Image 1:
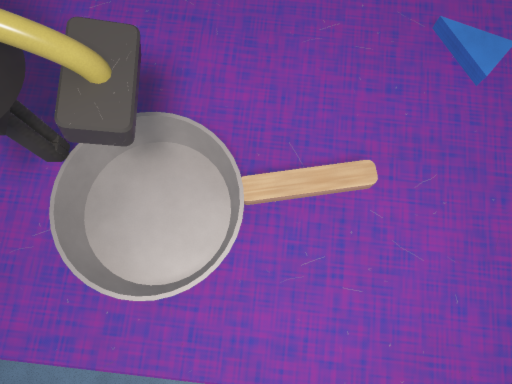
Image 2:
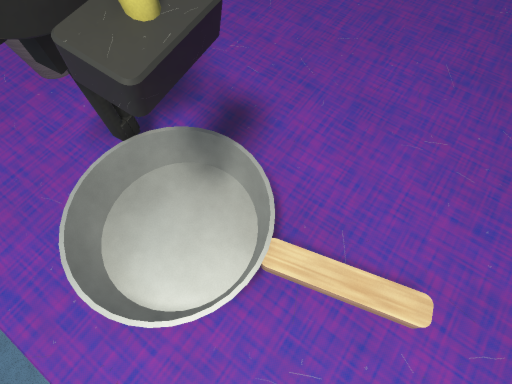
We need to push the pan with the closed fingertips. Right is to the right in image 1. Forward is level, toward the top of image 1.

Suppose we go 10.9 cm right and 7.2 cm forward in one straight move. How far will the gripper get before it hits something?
About 1.3 cm
